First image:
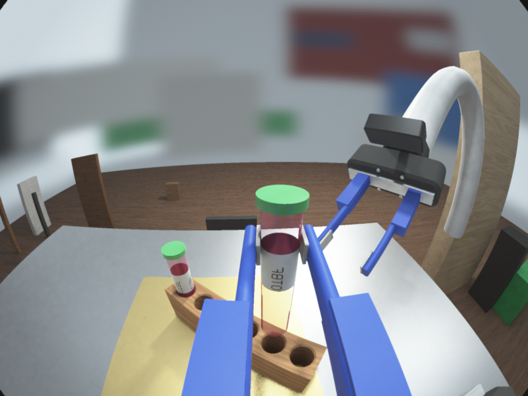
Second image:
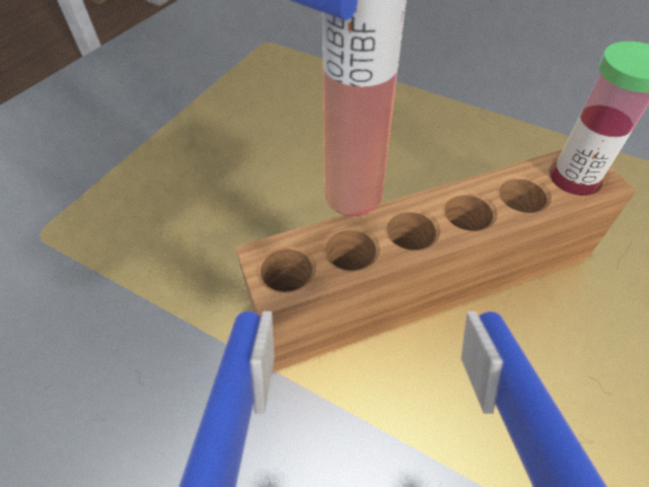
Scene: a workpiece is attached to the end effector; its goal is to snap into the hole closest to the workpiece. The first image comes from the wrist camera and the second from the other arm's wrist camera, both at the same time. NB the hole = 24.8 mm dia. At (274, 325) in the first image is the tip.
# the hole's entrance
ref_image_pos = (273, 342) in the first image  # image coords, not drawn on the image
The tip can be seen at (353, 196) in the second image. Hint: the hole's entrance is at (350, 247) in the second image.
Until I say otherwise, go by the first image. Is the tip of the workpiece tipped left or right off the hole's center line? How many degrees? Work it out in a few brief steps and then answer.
Tip at (274, 325)
50 mm back along its center line: (277, 290)
If it were straight, that would be at (277, 291)
The difference has a component of 0.2 px right
At about 1.36 px/mm, that's 0.2 / 1.36 = 0.1 mm
Its top leans asin(0.1 / 50) = 0° that way
=> 0°
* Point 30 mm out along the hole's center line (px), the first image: (274, 329)
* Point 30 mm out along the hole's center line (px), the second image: (352, 205)
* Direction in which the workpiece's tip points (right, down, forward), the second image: [0.00, 0.60, 0.80]
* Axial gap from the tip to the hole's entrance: 36.2 mm
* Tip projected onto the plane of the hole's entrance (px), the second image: (350, 247)
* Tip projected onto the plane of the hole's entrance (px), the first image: (273, 342)
